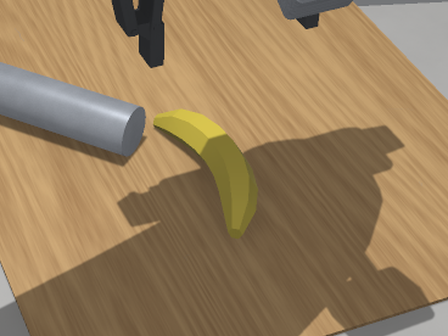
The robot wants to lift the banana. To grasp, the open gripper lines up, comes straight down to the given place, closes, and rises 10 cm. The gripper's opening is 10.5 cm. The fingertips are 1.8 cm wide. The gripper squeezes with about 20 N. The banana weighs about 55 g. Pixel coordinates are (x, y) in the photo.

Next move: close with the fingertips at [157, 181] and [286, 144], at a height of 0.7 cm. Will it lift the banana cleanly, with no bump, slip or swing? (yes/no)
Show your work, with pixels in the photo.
Way in: clear.
The fingers overlap it by 1.8 cm from their tips.
Width at the pads: 2.9 cm
Once gripped, the pads press on it head-on.
Weight: about 55 g
Center of mass: [216, 159], 0.5 cm horizontally from the middle of where it's gripped
The pads can hold that.
Answer: yes
